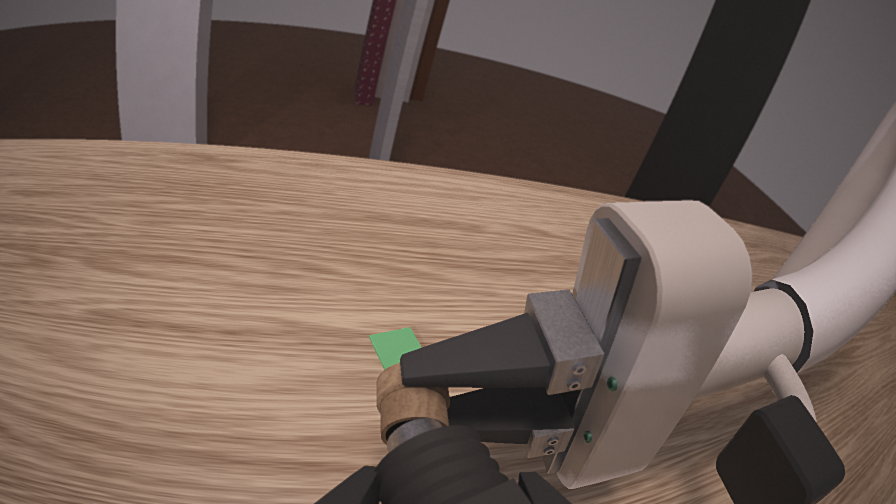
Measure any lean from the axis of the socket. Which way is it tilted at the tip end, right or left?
left
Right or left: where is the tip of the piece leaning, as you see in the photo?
left
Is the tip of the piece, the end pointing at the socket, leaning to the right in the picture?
No
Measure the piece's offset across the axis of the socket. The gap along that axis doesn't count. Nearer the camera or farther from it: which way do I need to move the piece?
Farther from it.
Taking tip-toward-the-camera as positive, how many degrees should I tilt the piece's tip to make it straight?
3 degrees
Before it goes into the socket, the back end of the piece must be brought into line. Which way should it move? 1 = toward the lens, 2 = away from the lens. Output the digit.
2
